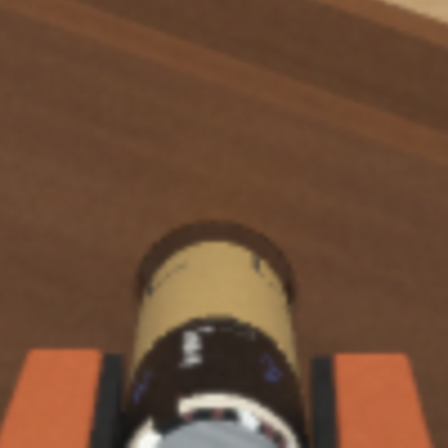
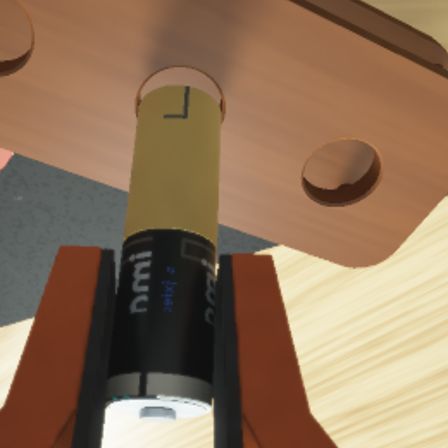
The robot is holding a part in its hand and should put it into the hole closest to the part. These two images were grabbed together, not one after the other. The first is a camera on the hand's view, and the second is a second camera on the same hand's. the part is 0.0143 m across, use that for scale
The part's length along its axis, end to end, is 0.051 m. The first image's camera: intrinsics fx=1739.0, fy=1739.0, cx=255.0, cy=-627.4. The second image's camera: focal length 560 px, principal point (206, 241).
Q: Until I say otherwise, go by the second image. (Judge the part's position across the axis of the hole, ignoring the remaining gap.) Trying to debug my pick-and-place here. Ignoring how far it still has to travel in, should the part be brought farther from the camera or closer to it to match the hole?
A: Farther

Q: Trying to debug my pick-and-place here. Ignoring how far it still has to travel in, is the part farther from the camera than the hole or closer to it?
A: Closer

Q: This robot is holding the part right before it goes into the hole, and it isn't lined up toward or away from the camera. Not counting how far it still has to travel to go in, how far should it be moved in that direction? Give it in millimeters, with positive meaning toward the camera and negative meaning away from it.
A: -0.7 mm

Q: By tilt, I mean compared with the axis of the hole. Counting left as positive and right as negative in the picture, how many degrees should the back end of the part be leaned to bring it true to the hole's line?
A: -2°

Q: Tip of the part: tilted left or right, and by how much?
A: Right by 2°

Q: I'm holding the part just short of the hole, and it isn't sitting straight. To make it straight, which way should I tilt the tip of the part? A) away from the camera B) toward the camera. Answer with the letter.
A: A

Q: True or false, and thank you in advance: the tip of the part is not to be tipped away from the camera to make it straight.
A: False
